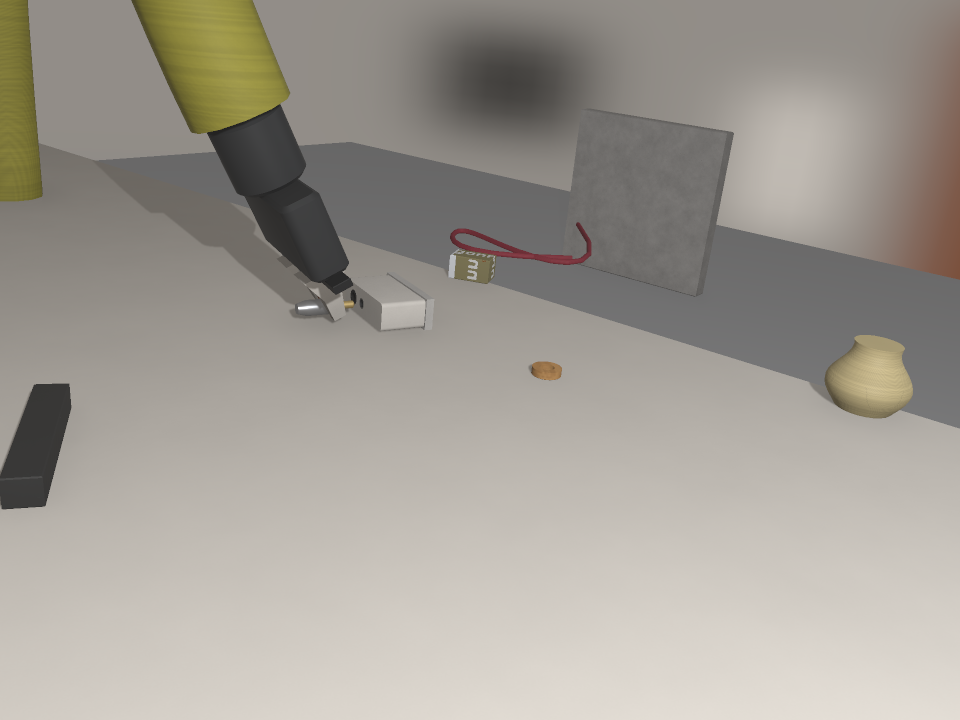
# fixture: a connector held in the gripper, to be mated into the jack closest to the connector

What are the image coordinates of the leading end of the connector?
(353, 304)

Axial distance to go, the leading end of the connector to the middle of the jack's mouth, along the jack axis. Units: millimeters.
7.2 mm

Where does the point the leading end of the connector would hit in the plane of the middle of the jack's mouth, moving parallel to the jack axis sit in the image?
(362, 303)

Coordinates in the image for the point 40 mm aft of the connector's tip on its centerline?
(300, 308)

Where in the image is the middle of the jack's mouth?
(361, 303)

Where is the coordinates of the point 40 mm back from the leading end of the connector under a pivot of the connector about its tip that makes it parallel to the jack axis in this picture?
(300, 308)
